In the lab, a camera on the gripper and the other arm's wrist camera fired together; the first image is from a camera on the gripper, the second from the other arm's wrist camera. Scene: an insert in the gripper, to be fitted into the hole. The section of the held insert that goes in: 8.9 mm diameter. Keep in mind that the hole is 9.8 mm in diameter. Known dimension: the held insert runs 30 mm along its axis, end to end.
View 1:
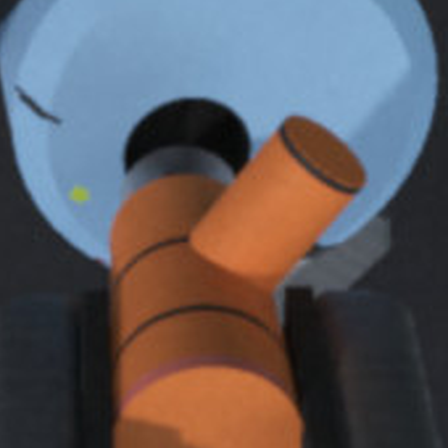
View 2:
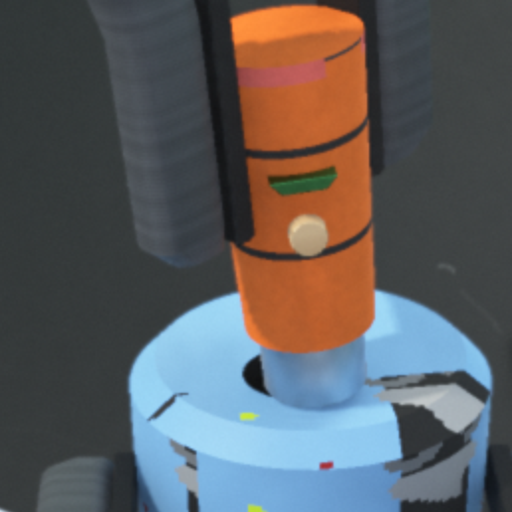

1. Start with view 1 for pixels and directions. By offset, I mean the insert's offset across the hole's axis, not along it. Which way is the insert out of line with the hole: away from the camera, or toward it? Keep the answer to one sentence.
It is out of line away from the camera.
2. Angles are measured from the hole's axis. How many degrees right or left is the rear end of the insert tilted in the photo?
5.5° left.
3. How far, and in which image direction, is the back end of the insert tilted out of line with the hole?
5.5° to the left
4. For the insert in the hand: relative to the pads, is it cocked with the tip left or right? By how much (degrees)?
left, 0.7°
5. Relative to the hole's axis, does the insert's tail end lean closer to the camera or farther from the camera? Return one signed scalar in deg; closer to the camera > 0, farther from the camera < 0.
2.6
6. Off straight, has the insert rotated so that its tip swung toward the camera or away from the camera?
Away from the camera
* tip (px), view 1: (179, 194)
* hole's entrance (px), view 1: (187, 153)
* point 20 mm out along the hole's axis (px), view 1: (236, 308)
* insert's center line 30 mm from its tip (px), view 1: (207, 440)
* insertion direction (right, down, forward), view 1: [-0.15, -0.61, 0.78]
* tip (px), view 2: (316, 381)
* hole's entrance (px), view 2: (298, 372)
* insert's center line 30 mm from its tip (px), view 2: (281, 40)
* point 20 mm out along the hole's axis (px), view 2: (297, 153)
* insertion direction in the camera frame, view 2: [0.02, 0.83, 0.56]
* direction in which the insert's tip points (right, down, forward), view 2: [0.12, 0.79, 0.60]
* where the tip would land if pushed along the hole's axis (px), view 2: (316, 387)
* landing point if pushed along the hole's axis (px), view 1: (177, 189)
